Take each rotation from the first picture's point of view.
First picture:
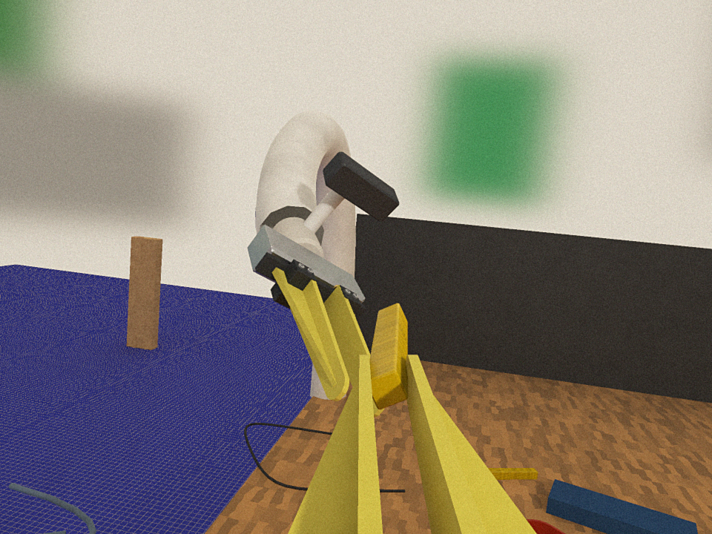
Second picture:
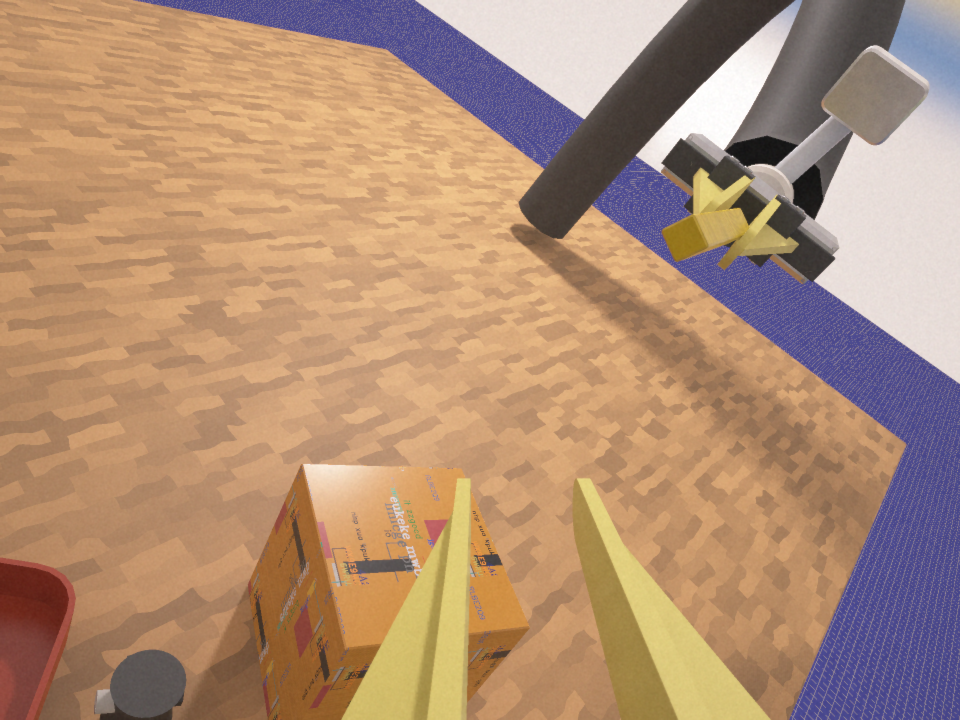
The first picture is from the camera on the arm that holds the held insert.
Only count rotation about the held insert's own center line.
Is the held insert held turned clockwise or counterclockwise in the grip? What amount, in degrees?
counterclockwise, 25 degrees
